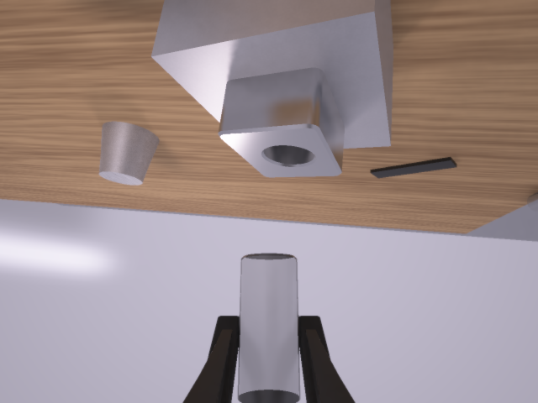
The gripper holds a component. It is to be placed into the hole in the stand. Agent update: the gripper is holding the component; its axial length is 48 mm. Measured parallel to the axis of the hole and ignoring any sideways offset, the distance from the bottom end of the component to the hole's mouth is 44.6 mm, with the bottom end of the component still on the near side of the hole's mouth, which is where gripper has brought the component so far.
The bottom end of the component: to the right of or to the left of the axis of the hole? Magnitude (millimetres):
Left, 3.5 mm
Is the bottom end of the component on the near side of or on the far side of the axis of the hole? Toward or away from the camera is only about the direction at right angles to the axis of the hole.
Near side
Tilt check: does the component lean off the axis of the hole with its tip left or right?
Left
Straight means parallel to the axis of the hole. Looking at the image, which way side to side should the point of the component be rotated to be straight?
Right
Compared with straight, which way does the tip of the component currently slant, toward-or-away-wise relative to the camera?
Away from the camera
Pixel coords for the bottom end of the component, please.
[268, 256]
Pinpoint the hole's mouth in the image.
[288, 157]
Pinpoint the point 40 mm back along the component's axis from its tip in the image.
[268, 373]
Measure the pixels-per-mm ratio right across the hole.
2.3
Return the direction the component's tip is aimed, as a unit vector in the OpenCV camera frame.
[0.00, -0.96, 0.29]
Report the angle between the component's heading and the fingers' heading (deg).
58 degrees
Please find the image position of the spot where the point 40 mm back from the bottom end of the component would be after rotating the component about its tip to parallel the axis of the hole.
[255, 371]
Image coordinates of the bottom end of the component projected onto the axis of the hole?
[277, 259]
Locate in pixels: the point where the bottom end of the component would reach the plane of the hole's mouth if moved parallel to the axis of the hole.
[281, 148]
